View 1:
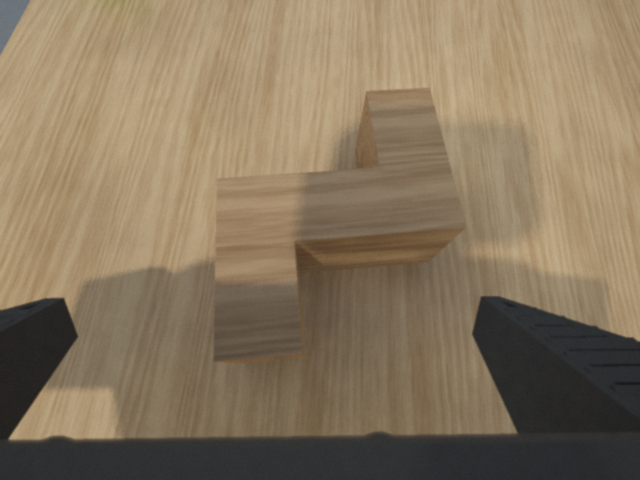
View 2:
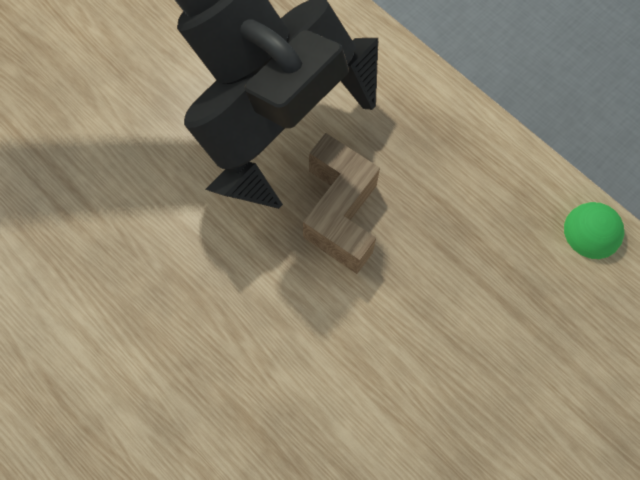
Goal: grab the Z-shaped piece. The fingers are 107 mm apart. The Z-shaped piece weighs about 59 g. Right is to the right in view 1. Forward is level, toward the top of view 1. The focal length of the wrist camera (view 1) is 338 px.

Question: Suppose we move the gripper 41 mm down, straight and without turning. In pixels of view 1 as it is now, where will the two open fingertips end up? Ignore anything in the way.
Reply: (144, 332) and (427, 330)

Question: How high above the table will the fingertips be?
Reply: -9 mm

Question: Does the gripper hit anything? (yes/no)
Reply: yes

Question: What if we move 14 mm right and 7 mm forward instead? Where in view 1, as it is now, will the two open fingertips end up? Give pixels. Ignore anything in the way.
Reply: (132, 290) and (523, 288)

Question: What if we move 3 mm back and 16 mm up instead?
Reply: (18, 322) and (510, 319)

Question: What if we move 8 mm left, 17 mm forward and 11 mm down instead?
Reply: (82, 266) and (427, 265)

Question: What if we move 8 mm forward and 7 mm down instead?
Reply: (94, 291) and (461, 290)

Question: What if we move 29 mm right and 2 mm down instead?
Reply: (186, 319) and (578, 316)
